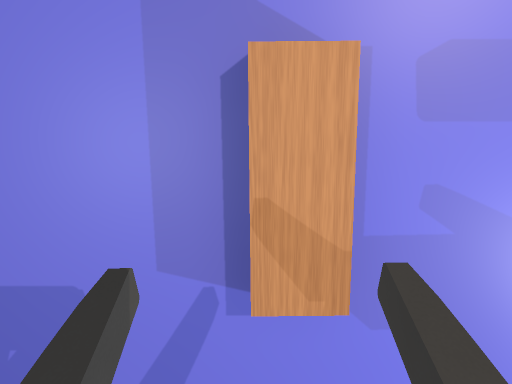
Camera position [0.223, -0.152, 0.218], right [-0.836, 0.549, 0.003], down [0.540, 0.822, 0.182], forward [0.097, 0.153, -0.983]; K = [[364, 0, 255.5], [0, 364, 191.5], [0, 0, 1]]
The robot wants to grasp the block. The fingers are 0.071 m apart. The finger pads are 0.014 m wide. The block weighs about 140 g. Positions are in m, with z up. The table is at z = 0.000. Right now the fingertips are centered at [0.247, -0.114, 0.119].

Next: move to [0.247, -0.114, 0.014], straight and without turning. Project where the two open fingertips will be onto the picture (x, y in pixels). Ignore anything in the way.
[194, 204] and [318, 202]

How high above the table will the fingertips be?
0.014 m

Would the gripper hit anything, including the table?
Yes
